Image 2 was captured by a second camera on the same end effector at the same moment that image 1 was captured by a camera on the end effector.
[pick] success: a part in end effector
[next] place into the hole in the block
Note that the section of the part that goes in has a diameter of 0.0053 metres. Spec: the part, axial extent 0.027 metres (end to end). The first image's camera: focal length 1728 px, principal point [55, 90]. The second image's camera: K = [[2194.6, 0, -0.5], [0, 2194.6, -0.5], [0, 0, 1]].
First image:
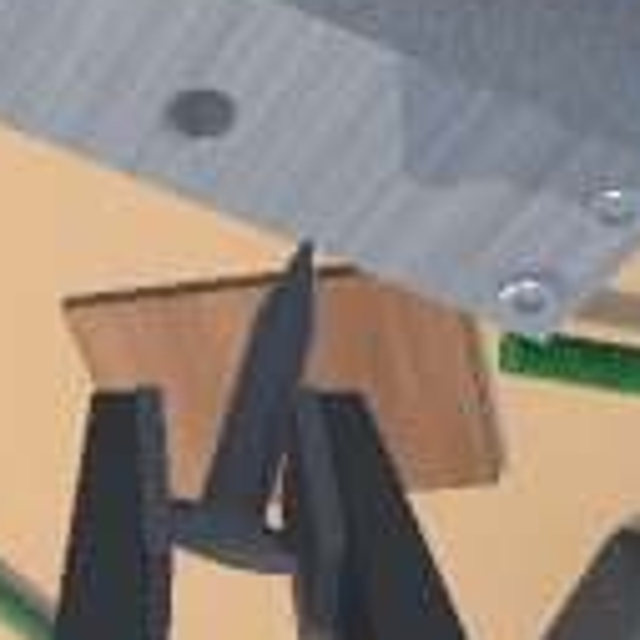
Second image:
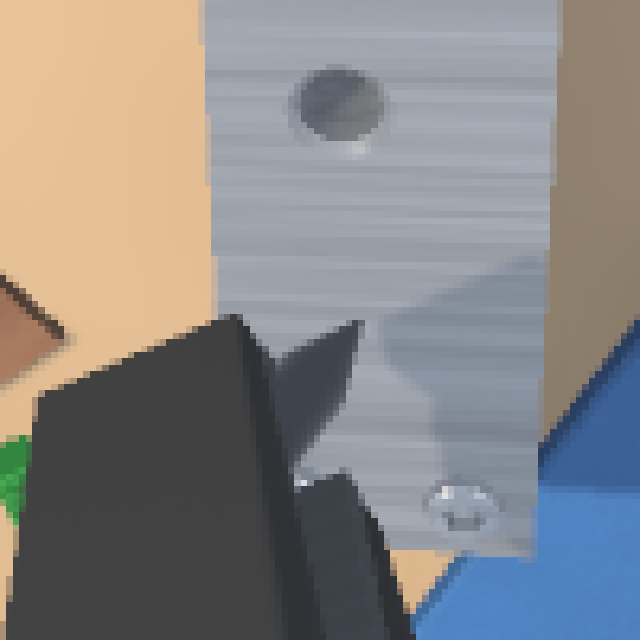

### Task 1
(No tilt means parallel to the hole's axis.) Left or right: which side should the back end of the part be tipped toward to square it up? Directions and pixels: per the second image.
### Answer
Right
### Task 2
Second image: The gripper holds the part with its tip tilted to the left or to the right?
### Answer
The tip is tilted to the right.
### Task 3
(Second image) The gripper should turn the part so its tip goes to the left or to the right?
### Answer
So the tip goes to the left.
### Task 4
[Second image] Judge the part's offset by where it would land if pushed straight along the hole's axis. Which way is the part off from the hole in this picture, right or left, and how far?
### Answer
Right, 2.6 mm
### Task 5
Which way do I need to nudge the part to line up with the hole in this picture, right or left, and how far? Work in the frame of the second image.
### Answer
Left, 2.6 mm
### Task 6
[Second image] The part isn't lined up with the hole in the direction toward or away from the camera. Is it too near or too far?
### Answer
Too far
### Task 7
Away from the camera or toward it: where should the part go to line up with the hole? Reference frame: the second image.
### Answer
Toward it
